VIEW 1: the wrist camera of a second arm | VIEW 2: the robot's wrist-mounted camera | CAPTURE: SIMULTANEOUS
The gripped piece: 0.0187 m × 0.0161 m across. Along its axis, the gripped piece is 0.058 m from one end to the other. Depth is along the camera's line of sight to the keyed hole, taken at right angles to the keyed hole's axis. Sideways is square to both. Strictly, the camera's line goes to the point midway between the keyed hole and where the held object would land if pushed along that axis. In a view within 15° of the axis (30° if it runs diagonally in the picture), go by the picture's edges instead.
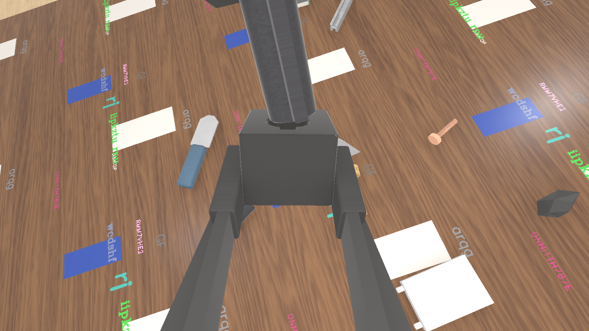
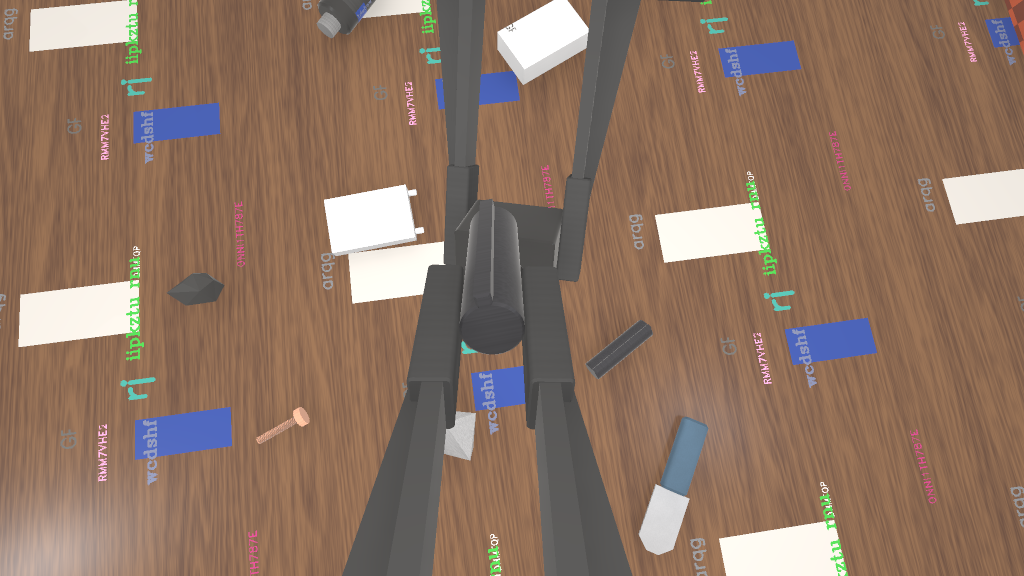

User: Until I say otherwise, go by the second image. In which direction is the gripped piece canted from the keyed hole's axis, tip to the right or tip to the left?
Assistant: left
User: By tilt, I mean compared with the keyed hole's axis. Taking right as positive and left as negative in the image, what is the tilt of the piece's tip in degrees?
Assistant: -12°
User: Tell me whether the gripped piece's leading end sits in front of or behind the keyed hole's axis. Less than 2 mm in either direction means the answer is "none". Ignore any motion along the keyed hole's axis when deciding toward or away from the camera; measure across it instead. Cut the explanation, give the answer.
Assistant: in front
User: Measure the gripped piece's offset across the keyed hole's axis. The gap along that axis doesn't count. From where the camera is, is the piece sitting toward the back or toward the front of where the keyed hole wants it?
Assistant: front
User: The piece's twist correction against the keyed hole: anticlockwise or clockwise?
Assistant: The twist correction is clockwise.
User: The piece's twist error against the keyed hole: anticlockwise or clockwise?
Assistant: The twist error is anticlockwise.
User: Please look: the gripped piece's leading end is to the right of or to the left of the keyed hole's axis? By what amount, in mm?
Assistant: left, 11.2 mm
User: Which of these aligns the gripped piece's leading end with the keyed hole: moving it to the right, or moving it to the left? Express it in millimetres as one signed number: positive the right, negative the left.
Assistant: 11.2
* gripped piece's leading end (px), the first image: (293, 115)
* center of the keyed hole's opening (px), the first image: (287, 120)
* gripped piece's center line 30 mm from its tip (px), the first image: (271, 18)
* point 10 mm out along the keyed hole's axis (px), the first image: (287, 97)
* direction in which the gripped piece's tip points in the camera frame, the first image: [0.21, 0.88, 0.42]
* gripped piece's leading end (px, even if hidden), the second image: (493, 227)
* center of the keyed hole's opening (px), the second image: (503, 278)
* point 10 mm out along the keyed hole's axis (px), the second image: (497, 292)
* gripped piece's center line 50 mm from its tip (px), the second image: (492, 311)
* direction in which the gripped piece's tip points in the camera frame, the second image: [-0.02, -0.53, 0.85]
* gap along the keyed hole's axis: 9.4 mm
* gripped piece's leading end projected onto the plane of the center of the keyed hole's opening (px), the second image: (499, 216)
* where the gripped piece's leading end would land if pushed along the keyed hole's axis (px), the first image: (292, 141)
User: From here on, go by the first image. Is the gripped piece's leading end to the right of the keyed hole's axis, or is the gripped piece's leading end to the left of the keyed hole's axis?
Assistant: right
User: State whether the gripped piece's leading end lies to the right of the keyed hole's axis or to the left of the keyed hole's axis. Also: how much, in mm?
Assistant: right, 2.1 mm
